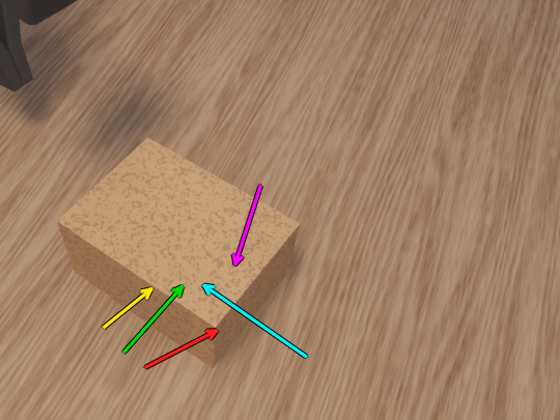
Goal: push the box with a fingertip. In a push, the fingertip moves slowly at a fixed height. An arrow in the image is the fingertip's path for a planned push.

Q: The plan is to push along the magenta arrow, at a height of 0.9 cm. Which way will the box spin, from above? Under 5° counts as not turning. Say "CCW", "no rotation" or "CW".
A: CW
